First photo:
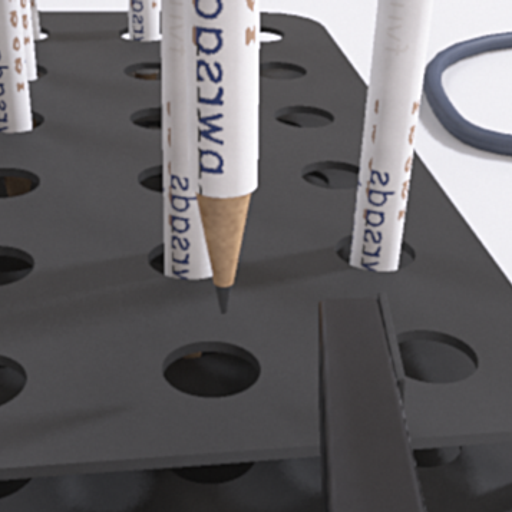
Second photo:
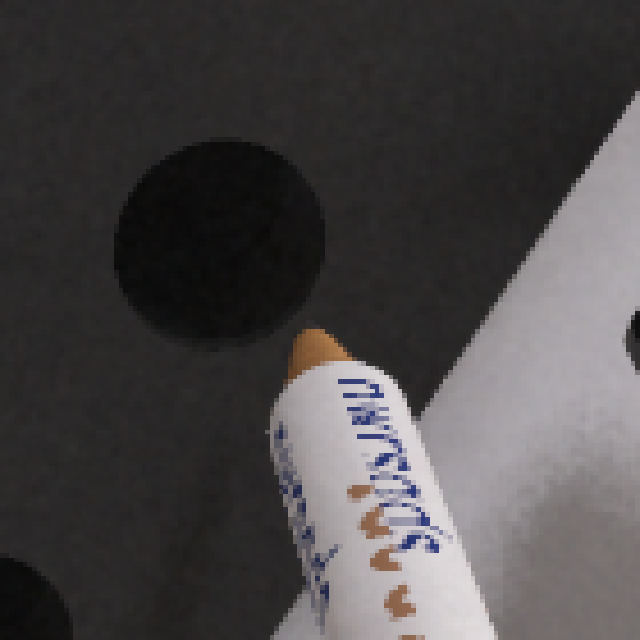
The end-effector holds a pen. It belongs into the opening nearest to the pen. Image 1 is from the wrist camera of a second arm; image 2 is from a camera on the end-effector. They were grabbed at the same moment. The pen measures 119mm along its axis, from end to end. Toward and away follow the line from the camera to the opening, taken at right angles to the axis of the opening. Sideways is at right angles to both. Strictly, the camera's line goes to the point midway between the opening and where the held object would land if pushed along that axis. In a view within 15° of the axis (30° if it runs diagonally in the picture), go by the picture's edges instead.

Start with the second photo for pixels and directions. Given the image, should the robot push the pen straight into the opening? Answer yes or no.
No. Tilt the pen's back end 2 degrees to the right, pivoting on its leading end. Shift the pen 3 mm to the left and 3 mm toward the viewer. Then push it straight in.
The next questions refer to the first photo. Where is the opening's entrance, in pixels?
[211, 368]
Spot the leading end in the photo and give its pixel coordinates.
[223, 312]
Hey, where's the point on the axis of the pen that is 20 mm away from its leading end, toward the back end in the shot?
[222, 174]
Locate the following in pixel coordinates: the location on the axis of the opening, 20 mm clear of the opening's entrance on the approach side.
[213, 247]
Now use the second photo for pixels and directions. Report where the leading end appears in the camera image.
[304, 323]
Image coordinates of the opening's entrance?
[219, 247]
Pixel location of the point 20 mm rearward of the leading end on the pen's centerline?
[342, 438]
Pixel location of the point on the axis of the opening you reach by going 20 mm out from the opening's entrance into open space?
[261, 350]
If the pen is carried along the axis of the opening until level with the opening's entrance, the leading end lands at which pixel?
[277, 262]
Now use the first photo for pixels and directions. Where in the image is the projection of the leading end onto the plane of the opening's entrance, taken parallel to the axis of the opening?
[222, 384]
